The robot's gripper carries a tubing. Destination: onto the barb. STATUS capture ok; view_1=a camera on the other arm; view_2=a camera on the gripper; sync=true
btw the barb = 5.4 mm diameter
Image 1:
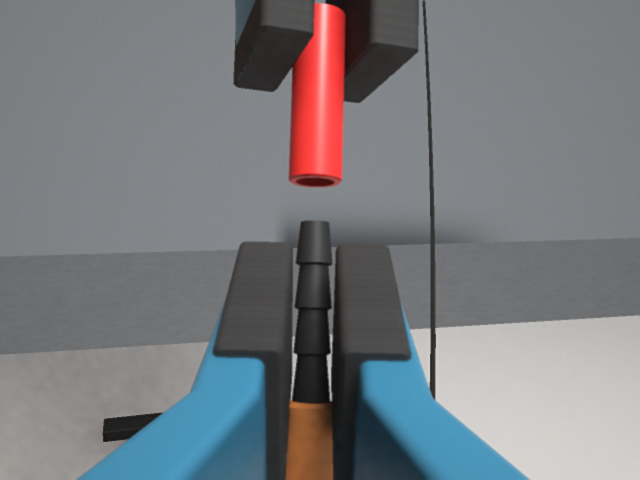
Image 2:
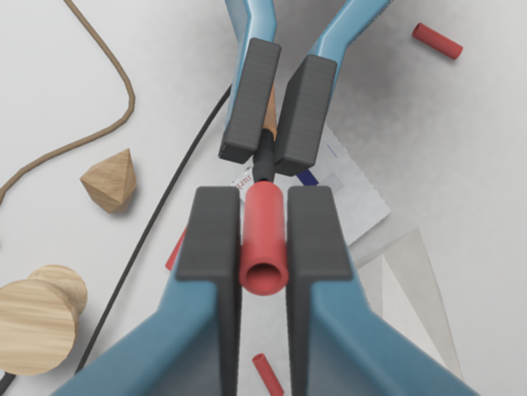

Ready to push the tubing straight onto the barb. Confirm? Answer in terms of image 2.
Yes. It's lined up and straight, so slide it straight on.
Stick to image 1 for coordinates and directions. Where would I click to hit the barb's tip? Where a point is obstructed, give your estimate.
(315, 222)
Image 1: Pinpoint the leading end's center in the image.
(315, 182)
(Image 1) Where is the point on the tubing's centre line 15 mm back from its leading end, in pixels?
(317, 85)
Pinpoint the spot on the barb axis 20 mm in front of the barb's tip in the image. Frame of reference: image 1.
(317, 92)
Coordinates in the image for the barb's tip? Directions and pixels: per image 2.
(263, 183)
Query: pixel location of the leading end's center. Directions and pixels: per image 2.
(264, 197)
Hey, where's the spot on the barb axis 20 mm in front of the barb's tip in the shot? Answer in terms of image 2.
(263, 234)
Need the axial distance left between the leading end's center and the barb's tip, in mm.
6
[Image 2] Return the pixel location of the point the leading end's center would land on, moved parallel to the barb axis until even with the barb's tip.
(264, 184)
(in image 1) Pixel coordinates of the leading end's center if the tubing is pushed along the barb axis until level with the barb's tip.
(314, 222)
